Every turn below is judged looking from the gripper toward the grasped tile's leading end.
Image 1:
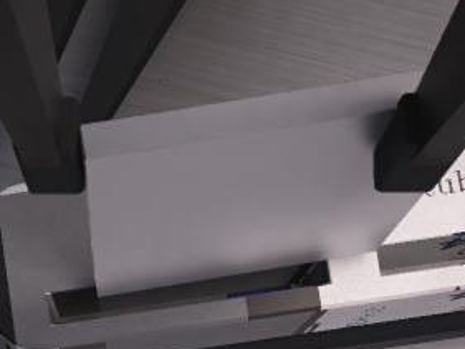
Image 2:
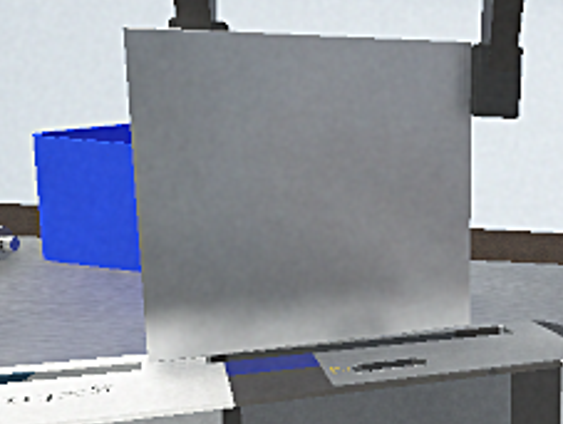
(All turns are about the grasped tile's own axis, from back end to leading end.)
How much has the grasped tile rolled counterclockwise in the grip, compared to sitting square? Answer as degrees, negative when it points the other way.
10.7
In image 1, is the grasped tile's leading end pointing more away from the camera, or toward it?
away
